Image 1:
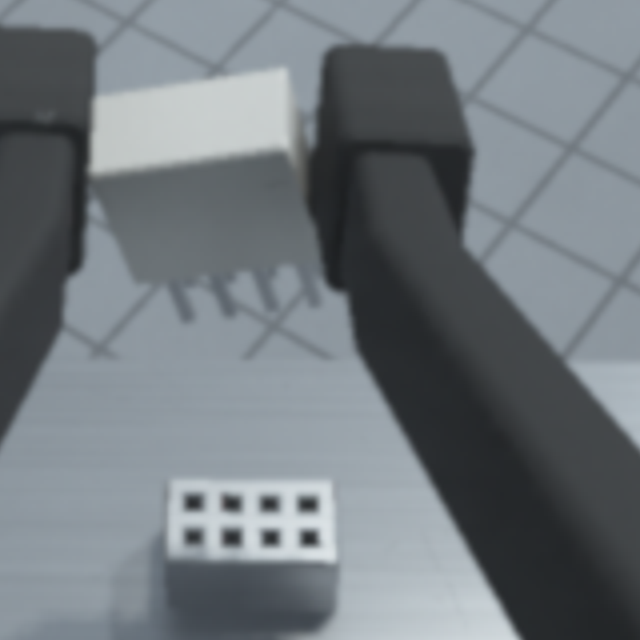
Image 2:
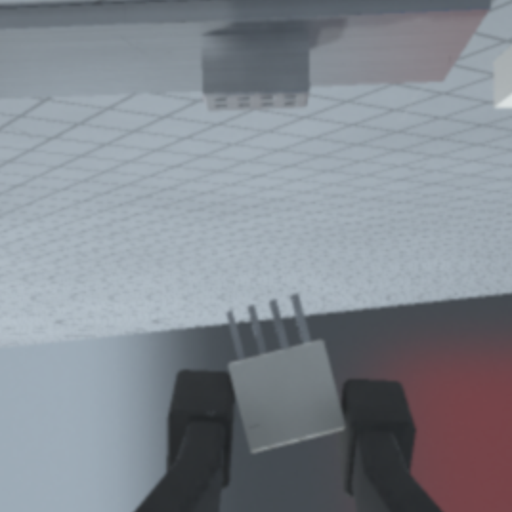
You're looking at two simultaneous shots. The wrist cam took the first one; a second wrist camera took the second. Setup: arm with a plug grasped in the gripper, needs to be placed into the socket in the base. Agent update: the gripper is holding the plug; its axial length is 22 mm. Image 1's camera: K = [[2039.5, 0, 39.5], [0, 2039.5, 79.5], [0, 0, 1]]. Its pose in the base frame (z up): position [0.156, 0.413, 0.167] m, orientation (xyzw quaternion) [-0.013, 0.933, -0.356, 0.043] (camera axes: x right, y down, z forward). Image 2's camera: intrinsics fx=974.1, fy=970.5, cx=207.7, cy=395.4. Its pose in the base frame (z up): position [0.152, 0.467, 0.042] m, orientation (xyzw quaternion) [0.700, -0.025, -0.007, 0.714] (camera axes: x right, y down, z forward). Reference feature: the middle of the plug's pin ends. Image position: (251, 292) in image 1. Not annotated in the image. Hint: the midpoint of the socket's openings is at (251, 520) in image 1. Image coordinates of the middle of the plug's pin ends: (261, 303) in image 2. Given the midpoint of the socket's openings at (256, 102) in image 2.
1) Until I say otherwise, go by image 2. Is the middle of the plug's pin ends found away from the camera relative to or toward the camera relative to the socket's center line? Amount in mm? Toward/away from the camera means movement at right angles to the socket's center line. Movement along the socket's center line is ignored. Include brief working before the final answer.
Image 2: tip at (261, 303), socket at (256, 102)
Image 1: tip at (251, 292), socket at (251, 520)
Let g be the gap along the axis, d the offset away from image 2's camera, and s the offset to the right in image 2
s ≈ 0.1 mm
In image 2 it looks 30.3 mm out along the axis: 0.96 g + 0.27 d = 30.3
In image 1 it looks 18.2 mm out along the axis: 0.49 g + 0.87 d - 0.03 s = 18.2
Solving: g = 30.5 mm, d = 3.7 mm
Answer: 3.7 mm away

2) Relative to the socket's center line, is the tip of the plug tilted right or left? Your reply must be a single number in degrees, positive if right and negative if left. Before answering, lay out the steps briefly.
Tip at (261, 303)
20 mm back along its center line: (293, 426)
If it were straight, that would be at (265, 430)
The difference has a component of 28.8 px right
At about 6.38 px/mm, that's 28.8 / 6.38 = 4.5 mm
Its rear end leans asin(4.5 / 20) = 13° that way, so its tip points left
Answer: -13

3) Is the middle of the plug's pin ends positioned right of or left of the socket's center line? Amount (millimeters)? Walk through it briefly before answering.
Tip at (261, 303), socket at (256, 102)
Gap along the axis ≈ 30.5 mm
Pushed straight in, it lands at (256, 108)
Its miss has a component of 0.4 px right
Scale that way ≈ 6.49 px/mm
Offset = 0.4 / 6.49 = 0.1 mm
Answer: 0.1 mm right

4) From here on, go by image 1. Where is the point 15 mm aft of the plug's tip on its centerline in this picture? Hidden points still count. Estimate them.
(208, 179)

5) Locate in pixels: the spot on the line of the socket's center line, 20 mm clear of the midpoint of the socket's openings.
(252, 400)

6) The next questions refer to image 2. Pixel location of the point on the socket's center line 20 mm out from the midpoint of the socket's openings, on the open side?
(259, 233)

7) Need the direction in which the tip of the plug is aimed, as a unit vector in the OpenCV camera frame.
[-0.25, -0.97, -0.01]

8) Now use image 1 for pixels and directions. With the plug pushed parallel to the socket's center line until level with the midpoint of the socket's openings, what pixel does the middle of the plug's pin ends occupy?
(249, 485)
